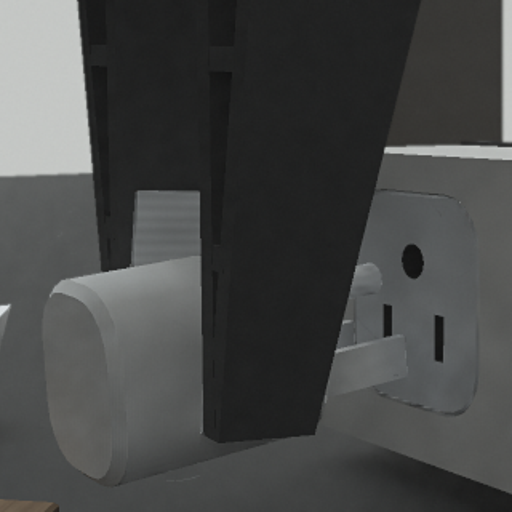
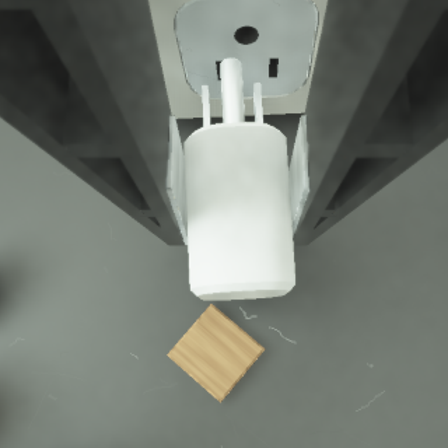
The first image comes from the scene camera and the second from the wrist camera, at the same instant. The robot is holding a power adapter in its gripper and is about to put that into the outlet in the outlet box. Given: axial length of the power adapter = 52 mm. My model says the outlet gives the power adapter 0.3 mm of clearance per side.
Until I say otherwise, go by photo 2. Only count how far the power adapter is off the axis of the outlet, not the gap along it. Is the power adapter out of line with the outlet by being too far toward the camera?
No
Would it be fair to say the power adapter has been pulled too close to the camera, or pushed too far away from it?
pushed
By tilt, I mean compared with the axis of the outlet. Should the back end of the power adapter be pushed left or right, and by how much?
Left, 2°
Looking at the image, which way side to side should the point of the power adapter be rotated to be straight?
Right
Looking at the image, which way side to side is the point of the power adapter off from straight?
Left
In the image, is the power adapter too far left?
Yes
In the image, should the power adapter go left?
No
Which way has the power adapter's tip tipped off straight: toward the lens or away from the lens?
Toward the lens, by 5°.
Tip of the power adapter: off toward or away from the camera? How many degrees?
Toward, 5°
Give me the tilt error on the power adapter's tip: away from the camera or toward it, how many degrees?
Toward the camera, 5°
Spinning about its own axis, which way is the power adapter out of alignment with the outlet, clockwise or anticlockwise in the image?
It's out clockwise.
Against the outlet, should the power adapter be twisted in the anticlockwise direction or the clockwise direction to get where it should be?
anticlockwise
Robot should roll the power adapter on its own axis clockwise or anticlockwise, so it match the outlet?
anticlockwise
